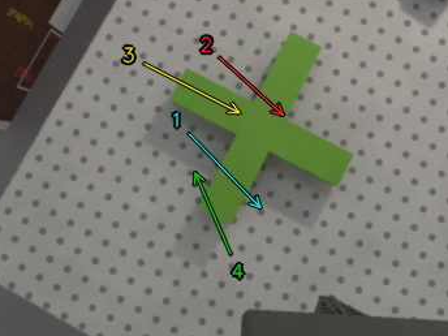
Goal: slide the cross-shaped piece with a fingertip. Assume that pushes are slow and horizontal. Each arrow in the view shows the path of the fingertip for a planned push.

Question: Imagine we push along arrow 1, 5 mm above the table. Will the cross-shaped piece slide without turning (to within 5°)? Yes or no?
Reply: No
